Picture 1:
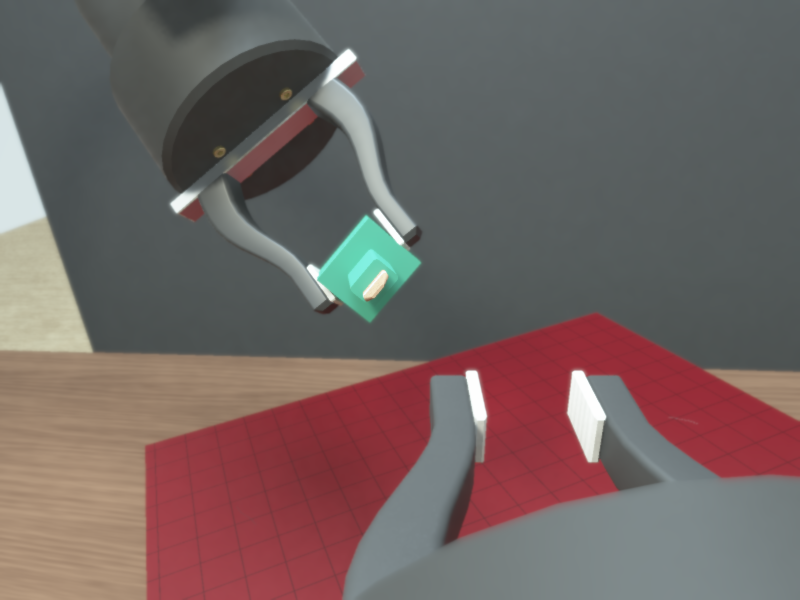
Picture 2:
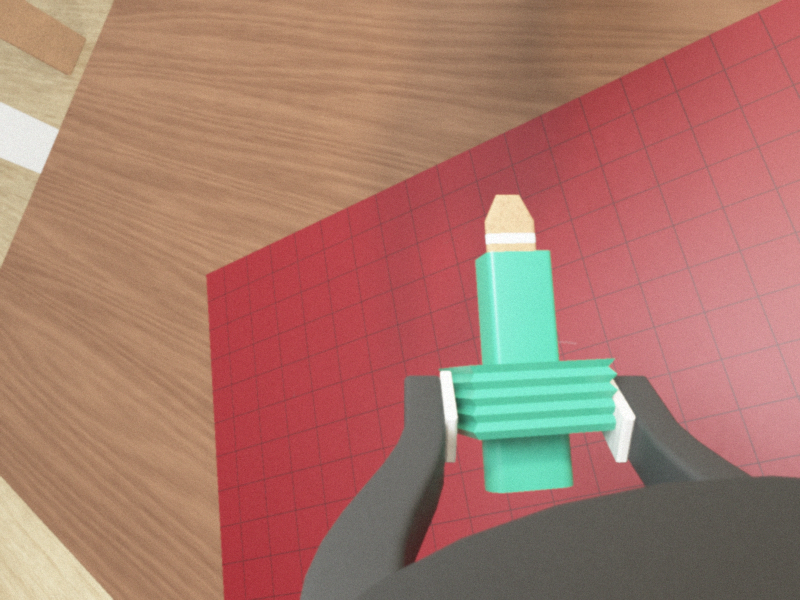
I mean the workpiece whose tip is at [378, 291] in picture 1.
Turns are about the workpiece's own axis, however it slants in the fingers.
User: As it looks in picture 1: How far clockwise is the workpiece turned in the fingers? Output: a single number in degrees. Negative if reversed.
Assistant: -10
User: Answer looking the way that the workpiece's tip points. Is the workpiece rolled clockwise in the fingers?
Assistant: Yes
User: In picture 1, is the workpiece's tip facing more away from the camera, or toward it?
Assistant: Toward
